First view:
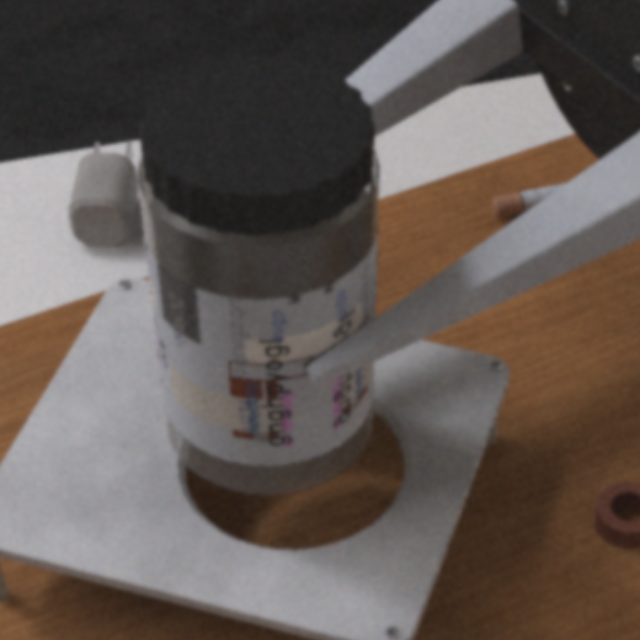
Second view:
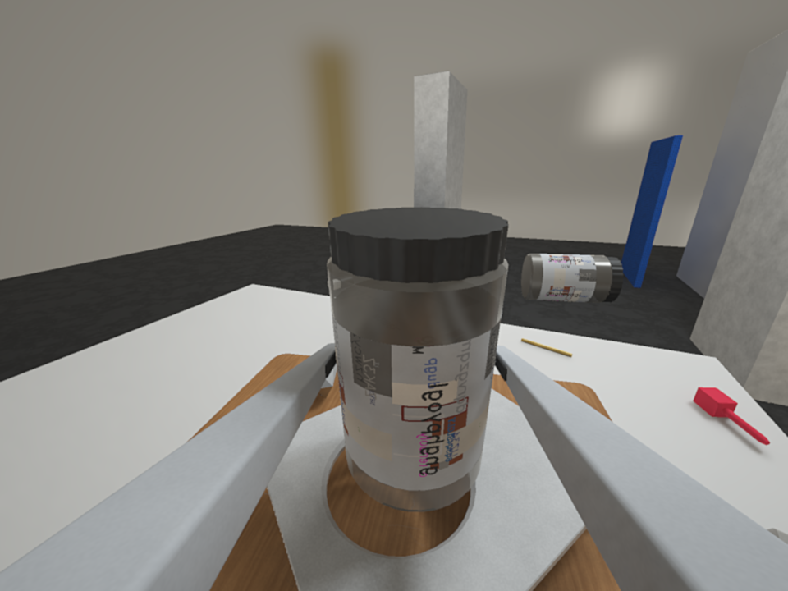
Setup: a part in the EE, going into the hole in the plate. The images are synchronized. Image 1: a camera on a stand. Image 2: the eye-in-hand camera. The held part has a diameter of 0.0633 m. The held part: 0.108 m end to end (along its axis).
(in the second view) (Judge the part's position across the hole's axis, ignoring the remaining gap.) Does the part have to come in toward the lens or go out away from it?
in
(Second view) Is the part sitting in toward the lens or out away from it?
out
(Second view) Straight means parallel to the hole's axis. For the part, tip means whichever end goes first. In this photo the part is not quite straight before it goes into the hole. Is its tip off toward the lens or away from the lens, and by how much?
Away from the lens, 2°
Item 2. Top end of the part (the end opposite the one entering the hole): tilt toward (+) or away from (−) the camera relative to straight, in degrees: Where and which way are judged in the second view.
2°
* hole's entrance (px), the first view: (294, 459)
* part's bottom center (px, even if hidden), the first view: (269, 422)
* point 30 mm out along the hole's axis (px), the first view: (290, 392)
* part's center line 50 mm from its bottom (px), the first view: (264, 297)
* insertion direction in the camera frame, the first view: [0.01, 0.60, 0.80]
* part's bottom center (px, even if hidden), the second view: (412, 446)
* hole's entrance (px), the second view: (398, 472)
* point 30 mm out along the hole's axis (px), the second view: (397, 424)
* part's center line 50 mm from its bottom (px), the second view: (414, 359)
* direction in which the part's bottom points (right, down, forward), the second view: [0.01, 0.92, 0.40]
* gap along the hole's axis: 13 mm
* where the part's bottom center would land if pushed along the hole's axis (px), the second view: (412, 466)
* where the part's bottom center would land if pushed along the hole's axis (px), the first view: (272, 451)
